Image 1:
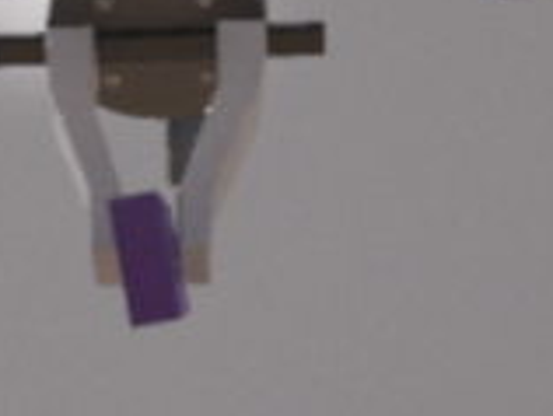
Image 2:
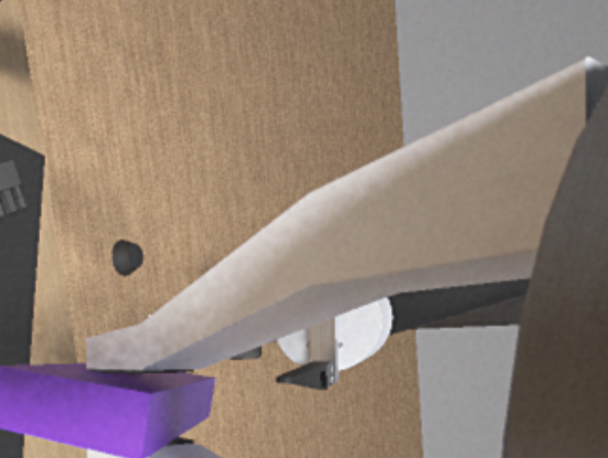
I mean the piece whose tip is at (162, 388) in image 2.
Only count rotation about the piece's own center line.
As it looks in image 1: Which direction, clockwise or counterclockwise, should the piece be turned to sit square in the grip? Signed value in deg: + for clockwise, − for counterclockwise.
9

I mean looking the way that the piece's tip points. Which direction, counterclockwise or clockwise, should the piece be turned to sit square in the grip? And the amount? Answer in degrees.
counterclockwise, 9°

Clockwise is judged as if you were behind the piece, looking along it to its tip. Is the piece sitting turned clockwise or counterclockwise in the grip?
clockwise
